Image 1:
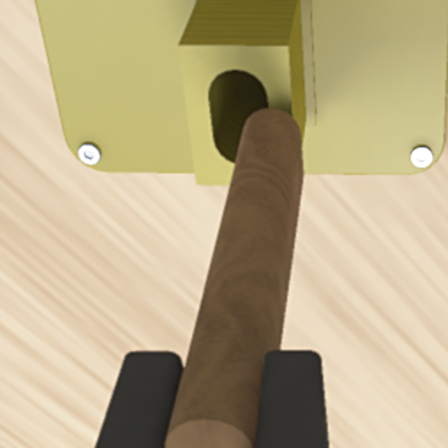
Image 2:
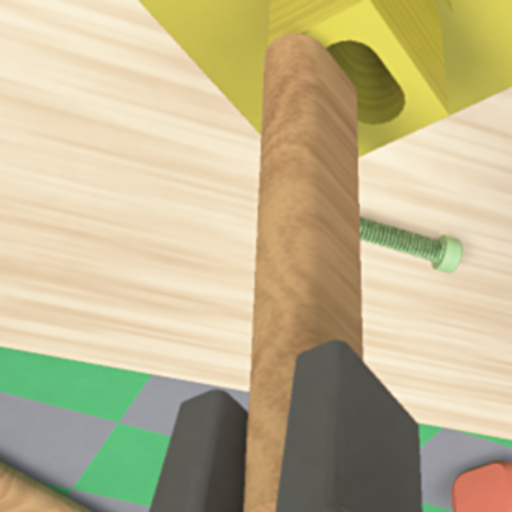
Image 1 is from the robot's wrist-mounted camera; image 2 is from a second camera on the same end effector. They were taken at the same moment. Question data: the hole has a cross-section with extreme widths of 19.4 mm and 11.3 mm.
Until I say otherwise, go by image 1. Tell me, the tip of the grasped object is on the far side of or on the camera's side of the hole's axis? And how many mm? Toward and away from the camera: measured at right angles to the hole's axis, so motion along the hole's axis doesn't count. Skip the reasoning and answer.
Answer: far side, 5 mm

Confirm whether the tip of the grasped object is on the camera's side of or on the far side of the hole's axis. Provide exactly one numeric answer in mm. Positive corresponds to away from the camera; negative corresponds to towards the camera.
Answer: +5

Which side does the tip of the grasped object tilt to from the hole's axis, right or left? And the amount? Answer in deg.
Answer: 0°

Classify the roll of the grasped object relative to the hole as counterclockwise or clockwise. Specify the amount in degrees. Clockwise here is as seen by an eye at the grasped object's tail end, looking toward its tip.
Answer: counterclockwise, 1°

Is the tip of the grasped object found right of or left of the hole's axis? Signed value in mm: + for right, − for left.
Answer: +8

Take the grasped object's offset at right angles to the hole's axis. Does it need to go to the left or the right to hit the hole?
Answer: left

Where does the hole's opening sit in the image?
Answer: (240,118)

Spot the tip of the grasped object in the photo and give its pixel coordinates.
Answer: (274,155)

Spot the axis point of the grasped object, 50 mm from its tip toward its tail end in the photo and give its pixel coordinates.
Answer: (246,301)

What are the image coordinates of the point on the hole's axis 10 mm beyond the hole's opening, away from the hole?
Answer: (234,142)

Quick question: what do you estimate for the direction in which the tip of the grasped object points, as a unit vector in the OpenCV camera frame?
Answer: [-0.01, -0.65, 0.76]

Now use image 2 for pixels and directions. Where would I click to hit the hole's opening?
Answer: (362,84)

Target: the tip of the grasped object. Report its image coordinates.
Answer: (311,77)

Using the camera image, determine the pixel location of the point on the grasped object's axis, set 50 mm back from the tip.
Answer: (309,298)

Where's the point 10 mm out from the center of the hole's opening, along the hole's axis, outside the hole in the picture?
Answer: (363,122)

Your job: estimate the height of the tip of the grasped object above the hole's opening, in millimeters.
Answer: 2 mm

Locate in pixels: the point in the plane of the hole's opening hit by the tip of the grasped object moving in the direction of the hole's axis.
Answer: (311,71)

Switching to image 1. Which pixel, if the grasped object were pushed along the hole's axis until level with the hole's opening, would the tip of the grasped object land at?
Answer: (274,151)
